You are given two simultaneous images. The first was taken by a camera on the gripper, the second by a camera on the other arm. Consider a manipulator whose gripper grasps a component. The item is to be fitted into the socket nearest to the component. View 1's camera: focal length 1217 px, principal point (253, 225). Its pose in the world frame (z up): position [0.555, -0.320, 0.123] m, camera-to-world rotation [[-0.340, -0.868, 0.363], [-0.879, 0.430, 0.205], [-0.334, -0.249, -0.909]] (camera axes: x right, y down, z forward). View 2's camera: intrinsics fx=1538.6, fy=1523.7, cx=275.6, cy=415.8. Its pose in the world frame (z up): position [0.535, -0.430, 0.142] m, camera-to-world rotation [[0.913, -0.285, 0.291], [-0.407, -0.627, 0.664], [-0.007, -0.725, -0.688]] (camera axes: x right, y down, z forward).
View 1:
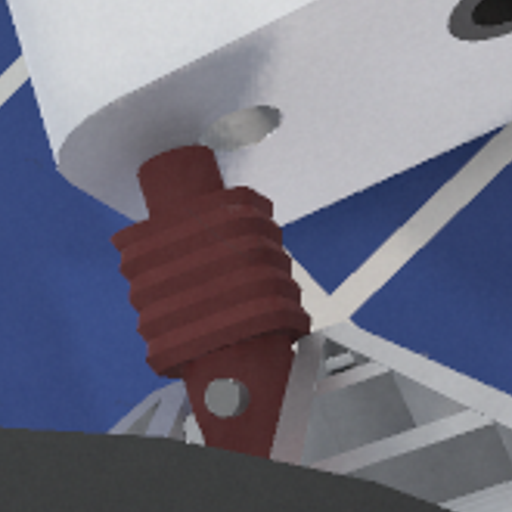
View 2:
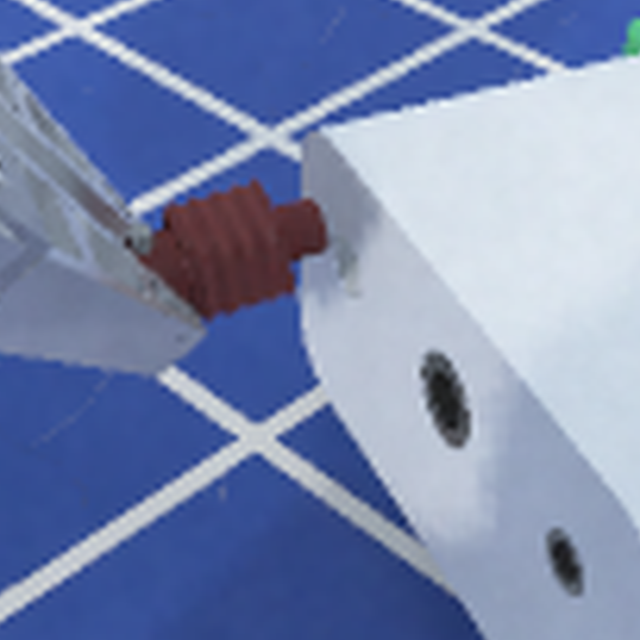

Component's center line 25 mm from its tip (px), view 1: (262, 441)
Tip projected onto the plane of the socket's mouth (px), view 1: (170, 148)
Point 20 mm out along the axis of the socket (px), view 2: (190, 308)
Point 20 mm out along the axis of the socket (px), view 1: (318, 338)
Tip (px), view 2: (318, 224)
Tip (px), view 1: (174, 161)

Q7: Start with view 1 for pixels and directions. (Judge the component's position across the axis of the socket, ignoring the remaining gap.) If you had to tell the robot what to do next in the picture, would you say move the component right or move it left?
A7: I'd say move it right.

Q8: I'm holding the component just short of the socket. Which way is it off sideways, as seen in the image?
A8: Left.
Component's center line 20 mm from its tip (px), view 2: (160, 271)
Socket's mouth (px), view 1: (241, 130)
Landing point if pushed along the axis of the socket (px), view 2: (328, 221)
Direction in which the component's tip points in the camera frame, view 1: [-0.30, -0.92, 0.26]
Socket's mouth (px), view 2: (348, 267)

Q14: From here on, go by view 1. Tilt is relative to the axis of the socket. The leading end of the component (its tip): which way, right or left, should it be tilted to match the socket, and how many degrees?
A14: Left, 2°

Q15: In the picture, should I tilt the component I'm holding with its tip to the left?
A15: Yes

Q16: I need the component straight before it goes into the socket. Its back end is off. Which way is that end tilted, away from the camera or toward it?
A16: Away from the camera.
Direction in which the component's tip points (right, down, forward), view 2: [0.94, -0.30, 0.17]

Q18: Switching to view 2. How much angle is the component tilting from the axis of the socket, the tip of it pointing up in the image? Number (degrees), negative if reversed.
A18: 2

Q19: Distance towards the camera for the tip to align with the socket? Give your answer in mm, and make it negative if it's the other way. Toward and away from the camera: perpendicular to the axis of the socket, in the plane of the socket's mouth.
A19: 3

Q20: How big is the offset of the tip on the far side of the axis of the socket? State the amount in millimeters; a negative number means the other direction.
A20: 3
